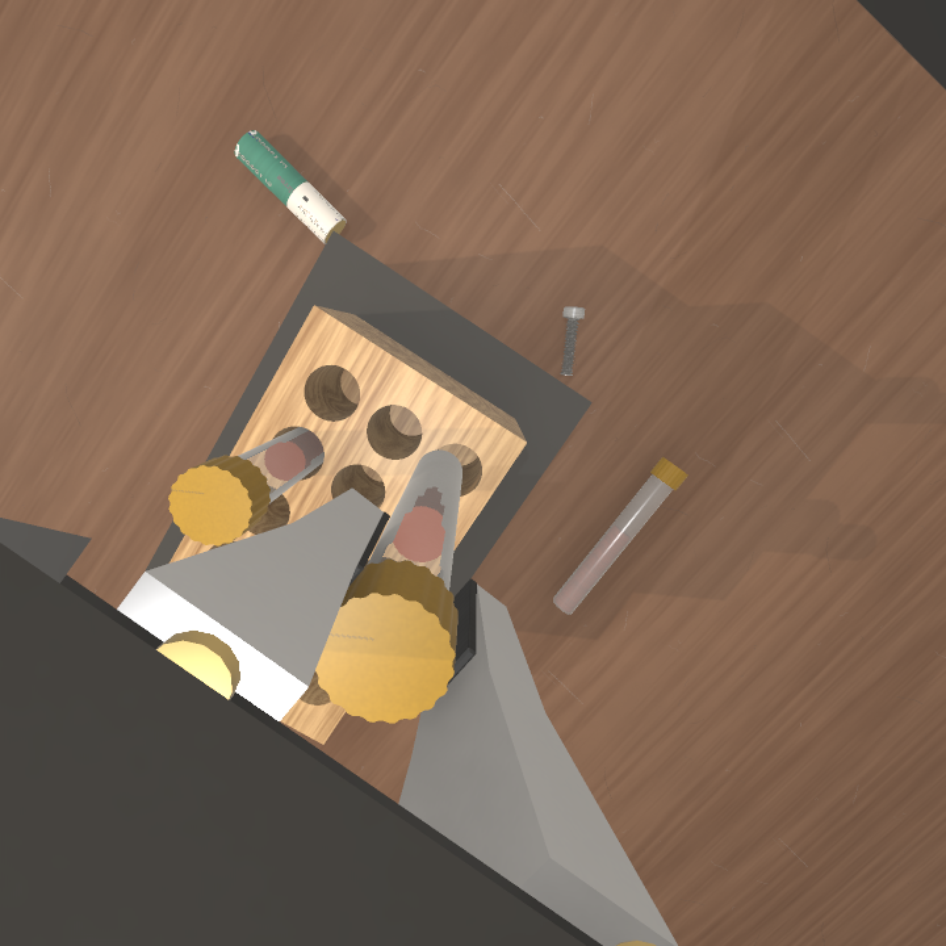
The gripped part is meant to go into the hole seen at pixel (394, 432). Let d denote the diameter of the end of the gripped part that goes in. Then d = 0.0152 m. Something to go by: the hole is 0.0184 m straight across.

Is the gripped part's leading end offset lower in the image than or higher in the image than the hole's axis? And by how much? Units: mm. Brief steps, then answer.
Tip at (439, 472), hole at (394, 432)
Gap along the axis ≈ 5.1 mm
Pushed straight in, it lands at (440, 468)
Its miss has a component of 36.2 px toward the bottom of the picture
Scale that way ≈ 2.95 px/mm
Offset = 36.2 / 2.95 = 12.3 mm
Answer: lower, 12.3 mm
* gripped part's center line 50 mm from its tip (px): (426, 516)
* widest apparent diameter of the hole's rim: 56 px
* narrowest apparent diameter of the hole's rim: 54 px
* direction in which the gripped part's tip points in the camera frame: [0.01, -0.21, 0.98]
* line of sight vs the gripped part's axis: 13°
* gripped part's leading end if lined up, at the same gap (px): (392, 434)
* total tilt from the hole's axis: 0°
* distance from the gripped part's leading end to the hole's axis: 19.5 mm
